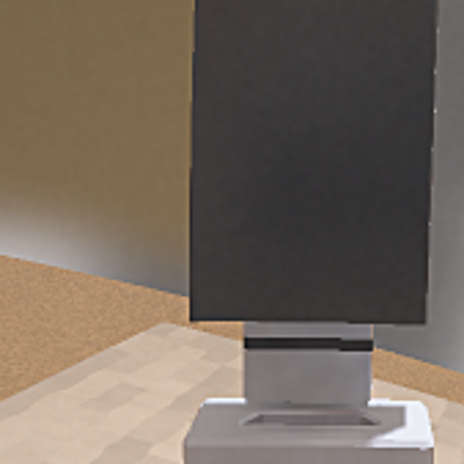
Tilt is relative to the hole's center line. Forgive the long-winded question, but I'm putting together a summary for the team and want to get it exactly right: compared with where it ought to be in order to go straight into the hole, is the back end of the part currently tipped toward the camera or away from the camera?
Away
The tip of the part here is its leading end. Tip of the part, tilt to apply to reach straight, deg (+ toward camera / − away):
-7.5°
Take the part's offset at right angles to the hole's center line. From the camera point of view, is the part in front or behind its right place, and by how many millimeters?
Behind, 2.5 mm
